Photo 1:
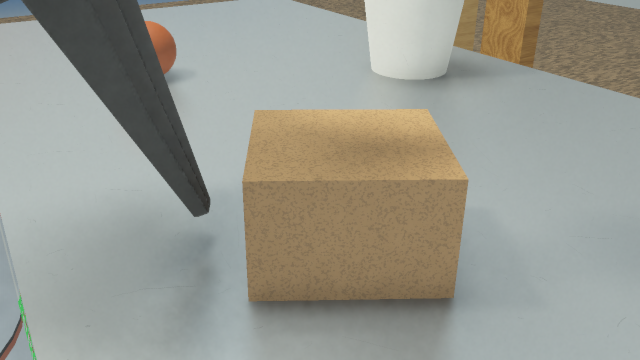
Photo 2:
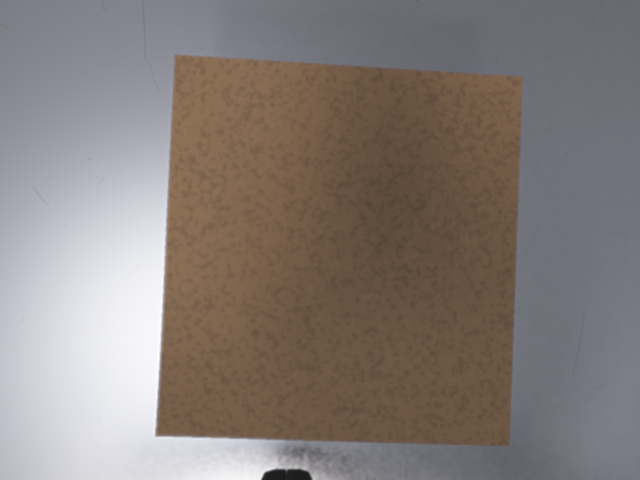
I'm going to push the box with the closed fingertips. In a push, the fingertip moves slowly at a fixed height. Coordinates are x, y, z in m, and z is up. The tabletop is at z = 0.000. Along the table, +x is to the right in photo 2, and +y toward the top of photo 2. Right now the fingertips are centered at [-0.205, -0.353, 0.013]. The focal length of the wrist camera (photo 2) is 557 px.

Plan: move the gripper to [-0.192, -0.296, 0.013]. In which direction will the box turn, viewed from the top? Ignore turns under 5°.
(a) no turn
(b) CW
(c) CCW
a

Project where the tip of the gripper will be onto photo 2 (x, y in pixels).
[333, 254]

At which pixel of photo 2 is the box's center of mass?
[333, 252]
